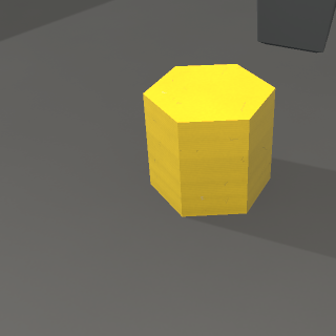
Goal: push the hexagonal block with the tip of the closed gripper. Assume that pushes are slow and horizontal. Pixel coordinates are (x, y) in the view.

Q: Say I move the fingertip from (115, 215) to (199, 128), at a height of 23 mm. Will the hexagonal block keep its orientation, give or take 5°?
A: Yes.
